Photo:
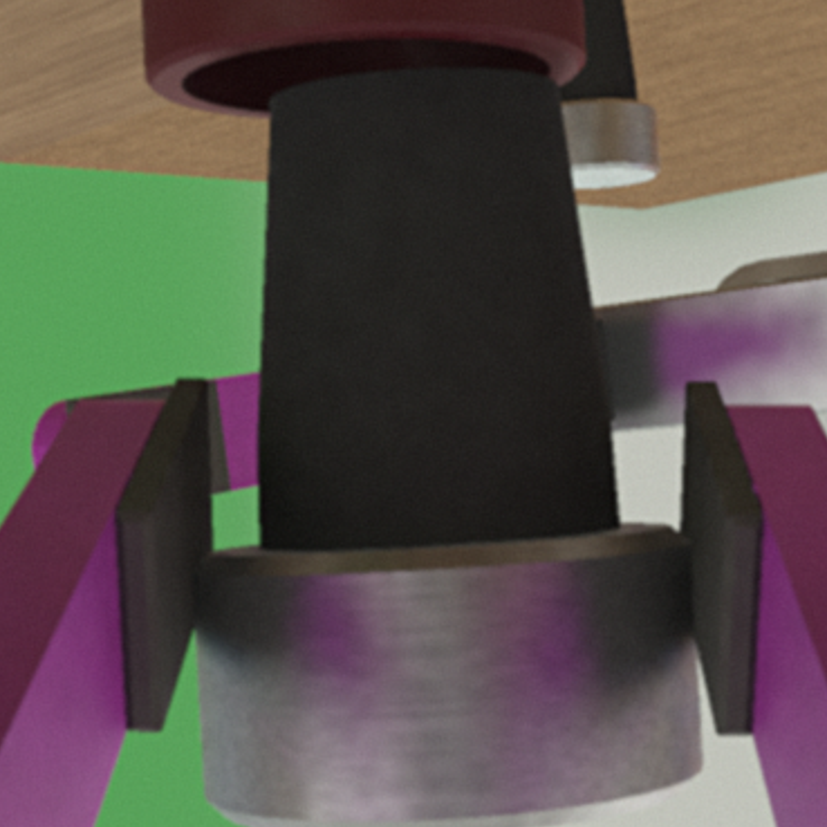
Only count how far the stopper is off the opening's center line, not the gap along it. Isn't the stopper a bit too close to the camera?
No
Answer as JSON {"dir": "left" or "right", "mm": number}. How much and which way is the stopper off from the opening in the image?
{"dir": "right", "mm": 2.6}
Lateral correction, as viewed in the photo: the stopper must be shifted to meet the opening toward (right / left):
Left
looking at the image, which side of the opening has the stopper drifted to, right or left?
right
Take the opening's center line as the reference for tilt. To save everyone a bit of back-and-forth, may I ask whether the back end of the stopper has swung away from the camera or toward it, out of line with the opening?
Away
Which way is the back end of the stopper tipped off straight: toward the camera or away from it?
The back end is tipped away from the camera.
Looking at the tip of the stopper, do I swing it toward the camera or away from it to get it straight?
Away
